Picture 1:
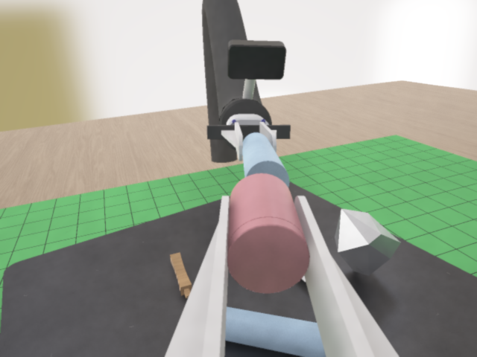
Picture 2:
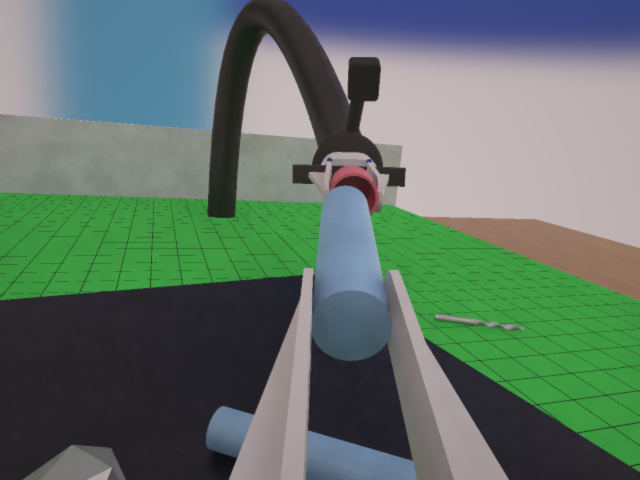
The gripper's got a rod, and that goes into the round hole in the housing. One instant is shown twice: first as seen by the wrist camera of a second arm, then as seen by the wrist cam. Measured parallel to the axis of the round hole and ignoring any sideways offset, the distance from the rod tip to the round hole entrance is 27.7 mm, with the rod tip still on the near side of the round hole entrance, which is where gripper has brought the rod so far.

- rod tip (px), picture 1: (267, 182)
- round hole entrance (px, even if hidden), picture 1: (260, 201)
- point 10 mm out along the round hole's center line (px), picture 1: (259, 193)
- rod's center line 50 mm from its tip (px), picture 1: (261, 163)
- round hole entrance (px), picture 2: (353, 197)
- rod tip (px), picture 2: (344, 208)
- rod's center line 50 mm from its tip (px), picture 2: (346, 242)
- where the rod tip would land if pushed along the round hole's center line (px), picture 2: (344, 200)
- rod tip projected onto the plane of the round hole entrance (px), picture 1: (271, 204)
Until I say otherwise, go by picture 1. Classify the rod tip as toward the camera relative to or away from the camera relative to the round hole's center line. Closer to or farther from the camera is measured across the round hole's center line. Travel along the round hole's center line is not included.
away
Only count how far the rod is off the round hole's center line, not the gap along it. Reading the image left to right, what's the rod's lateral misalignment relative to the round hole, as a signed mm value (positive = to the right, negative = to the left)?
+5.2 mm
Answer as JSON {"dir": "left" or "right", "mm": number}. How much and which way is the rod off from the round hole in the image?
{"dir": "right", "mm": 5.2}
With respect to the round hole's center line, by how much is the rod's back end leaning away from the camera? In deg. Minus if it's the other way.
7
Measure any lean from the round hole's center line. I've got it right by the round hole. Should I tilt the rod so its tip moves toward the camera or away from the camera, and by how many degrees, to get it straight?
Tip away from the camera, 7°
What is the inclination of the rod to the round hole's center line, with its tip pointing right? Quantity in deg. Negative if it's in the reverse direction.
2
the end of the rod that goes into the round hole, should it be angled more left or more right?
left
